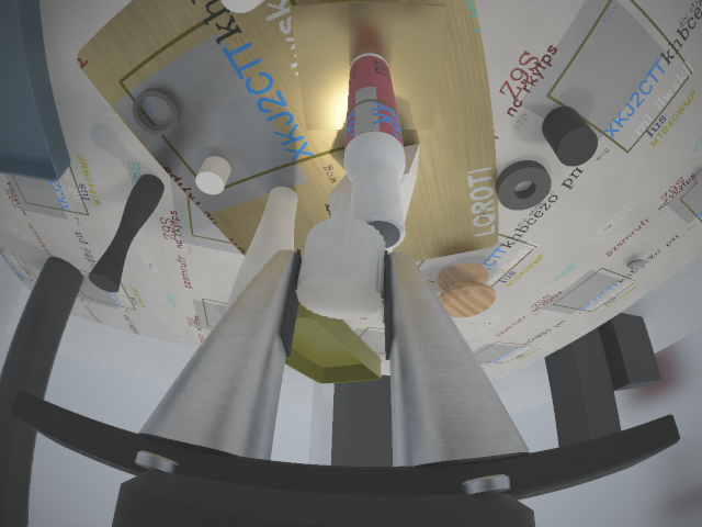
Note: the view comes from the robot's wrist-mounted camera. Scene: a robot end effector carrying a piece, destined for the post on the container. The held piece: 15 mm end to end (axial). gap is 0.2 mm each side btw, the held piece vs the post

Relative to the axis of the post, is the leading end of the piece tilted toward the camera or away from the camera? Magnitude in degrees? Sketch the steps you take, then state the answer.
Leading end at (346, 244)
10 mm back along its center line: (341, 279)
If it were straight, that would be at (344, 279)
The difference has a component of 0.1 px toward the camera
At about 2.42 px/mm, that's 0.1 / 2.42 = 0.0 mm
Its back end leans asin(0.0 / 10) = 0° that way
=> 0°
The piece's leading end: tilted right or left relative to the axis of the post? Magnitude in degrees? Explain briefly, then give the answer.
Leading end at (346, 244)
10 mm back along its center line: (341, 279)
If it were straight, that would be at (344, 279)
The difference has a component of 3.1 px left
At about 4.46 px/mm, that's 3.1 / 4.46 = 0.7 mm
Its back end leans asin(0.7 / 10) = 4° that way, so its leading end points right
=> right, 4°
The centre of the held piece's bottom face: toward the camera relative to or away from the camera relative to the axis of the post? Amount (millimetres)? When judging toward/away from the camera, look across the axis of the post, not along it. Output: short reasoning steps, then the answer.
Leading end at (346, 244), post at (377, 235)
Gap along the axis ≈ 2.0 mm
Pushed straight on, it lands at (346, 238)
Its miss has a component of 2.2 px away from the camera
Scale that way ≈ 2.63 px/mm
Offset = 2.2 / 2.63 = 0.8 mm
=> away, 0.8 mm
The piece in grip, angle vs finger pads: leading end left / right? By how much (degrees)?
right, 4°
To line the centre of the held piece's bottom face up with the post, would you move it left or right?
right
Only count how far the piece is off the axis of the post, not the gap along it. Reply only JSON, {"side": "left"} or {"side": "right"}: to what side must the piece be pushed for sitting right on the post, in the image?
{"side": "right"}
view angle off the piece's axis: 52°
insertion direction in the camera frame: [0.02, -0.82, 0.58]
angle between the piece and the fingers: 11°
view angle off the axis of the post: 50°
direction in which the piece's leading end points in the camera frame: [0.09, -0.81, 0.58]
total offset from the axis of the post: 7.8 mm
